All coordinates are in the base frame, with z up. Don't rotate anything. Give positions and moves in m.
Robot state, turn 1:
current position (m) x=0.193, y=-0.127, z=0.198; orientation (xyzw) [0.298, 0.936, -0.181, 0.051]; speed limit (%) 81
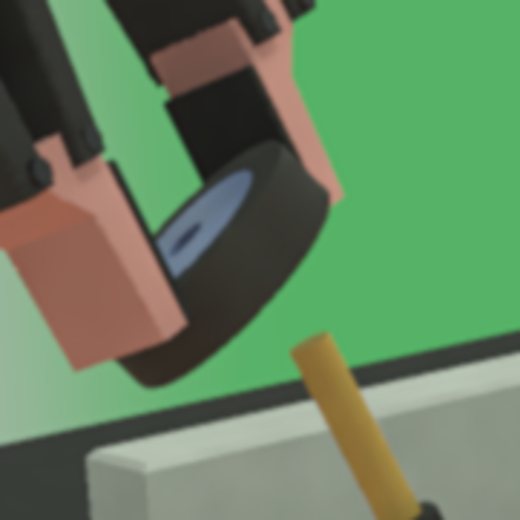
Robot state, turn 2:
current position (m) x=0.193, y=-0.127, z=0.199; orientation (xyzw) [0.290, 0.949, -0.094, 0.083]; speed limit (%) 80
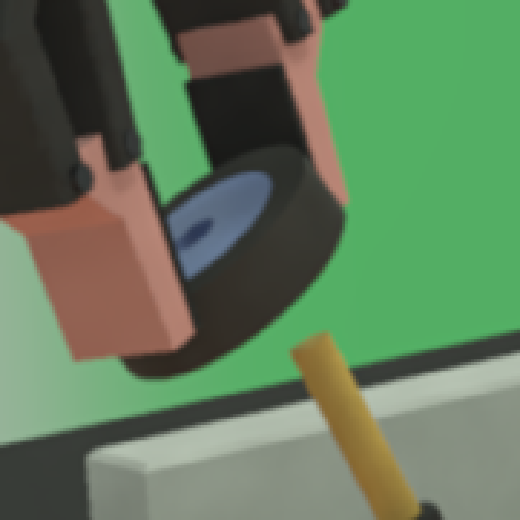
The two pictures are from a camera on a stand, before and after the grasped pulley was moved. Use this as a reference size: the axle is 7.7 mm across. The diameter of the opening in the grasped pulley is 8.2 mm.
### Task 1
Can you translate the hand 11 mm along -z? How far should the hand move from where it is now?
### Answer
x=0.000, y=0.000, z=-0.011

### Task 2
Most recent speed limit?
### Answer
80%

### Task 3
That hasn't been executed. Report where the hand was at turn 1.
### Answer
x=0.193, y=-0.127, z=0.198

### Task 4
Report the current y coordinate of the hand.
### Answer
-0.127
